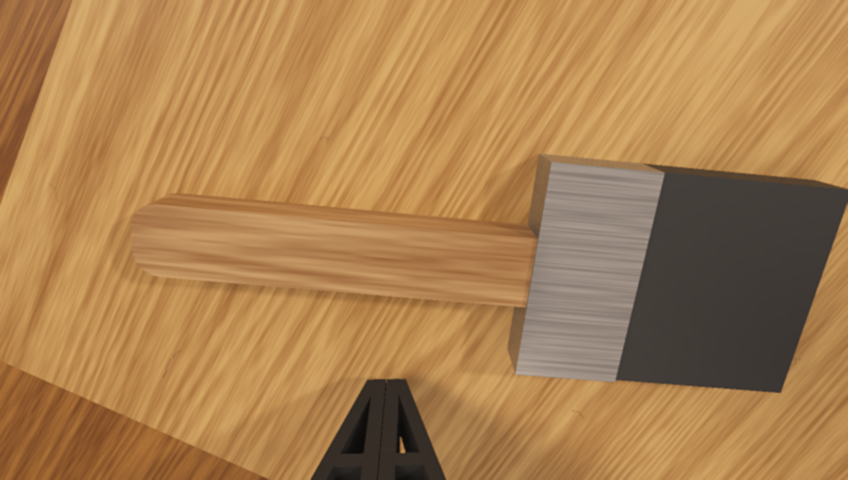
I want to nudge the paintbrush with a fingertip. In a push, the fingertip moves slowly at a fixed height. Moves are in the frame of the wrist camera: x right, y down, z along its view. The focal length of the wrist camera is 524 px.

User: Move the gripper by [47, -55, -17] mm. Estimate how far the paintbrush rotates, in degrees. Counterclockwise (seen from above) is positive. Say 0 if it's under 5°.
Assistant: -22

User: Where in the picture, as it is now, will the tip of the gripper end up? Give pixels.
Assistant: [575, 193]
